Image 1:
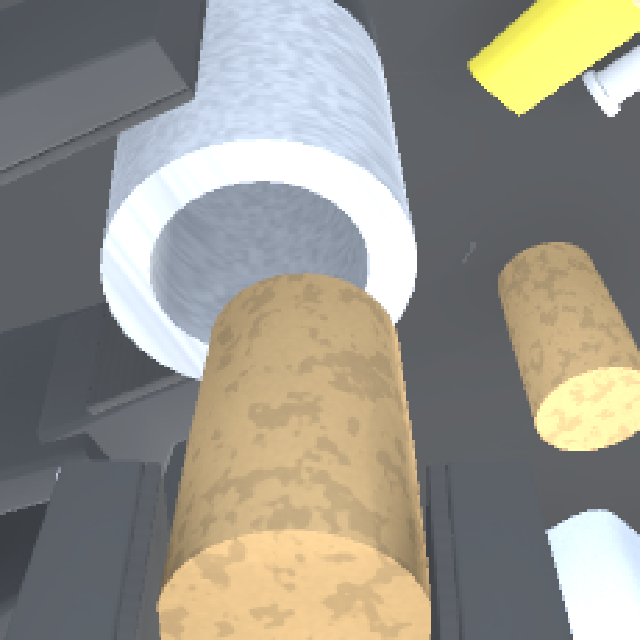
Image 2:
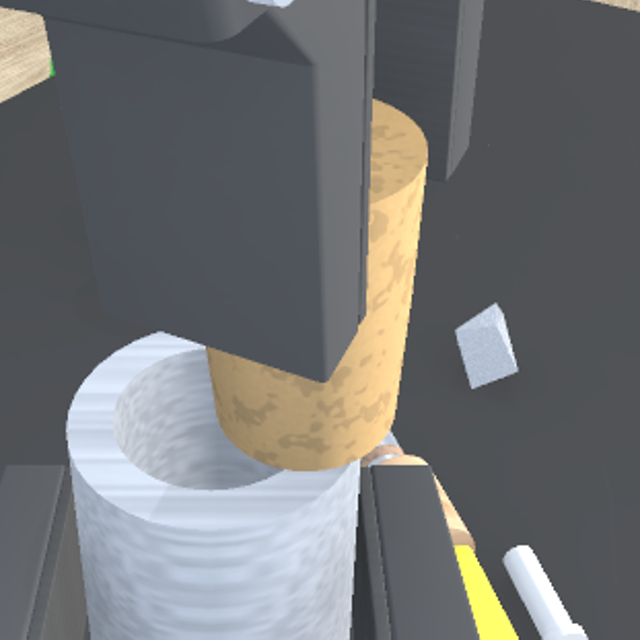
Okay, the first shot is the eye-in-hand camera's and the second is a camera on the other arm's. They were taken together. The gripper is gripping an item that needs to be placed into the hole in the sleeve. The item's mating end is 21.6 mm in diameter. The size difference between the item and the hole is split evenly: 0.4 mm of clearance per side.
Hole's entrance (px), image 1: (259, 270)
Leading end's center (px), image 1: (304, 346)
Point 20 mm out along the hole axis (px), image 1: (263, 419)
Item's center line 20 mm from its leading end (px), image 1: (298, 504)
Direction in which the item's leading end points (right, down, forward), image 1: [0.02, -0.46, 0.89]
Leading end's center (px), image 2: (305, 400)
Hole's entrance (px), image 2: (215, 412)
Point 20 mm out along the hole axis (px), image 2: (211, 259)
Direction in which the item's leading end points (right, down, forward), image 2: [0.03, 0.86, 0.50]
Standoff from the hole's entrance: 1.8 mm
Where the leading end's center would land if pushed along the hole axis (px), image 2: (304, 412)
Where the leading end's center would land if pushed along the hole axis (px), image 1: (303, 334)

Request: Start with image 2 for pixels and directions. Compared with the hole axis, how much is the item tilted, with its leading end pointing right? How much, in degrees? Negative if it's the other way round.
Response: 2

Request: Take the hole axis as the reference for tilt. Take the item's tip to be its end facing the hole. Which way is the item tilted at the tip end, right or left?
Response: Right

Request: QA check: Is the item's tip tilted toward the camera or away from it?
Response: The tip is tilted 4° away from the camera.

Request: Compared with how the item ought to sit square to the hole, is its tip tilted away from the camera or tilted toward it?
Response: Away from the camera

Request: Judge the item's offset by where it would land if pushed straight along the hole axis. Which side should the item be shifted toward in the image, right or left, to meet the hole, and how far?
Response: Left, 9.8 mm

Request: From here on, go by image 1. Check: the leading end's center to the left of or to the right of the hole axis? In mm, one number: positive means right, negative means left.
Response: 4.3
